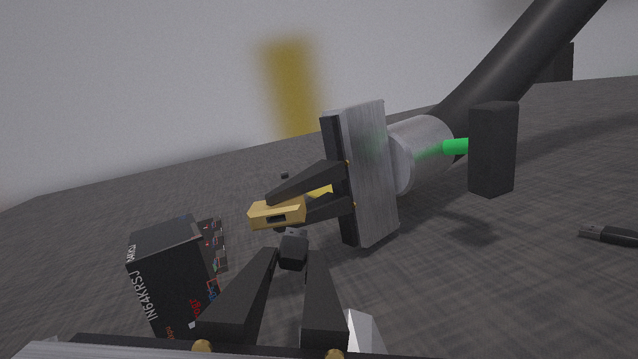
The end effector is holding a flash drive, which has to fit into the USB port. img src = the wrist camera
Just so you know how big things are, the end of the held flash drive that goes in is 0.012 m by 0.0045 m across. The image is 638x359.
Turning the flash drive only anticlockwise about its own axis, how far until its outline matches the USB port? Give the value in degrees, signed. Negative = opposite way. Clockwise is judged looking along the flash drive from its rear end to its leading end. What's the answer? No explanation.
21.1

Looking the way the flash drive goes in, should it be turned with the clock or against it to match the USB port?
Against it

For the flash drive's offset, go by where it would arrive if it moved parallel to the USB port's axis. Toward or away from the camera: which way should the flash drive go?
Away from the camera
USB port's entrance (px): [276, 219]
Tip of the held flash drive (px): [296, 231]
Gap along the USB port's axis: 25 mm
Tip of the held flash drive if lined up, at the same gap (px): [268, 237]
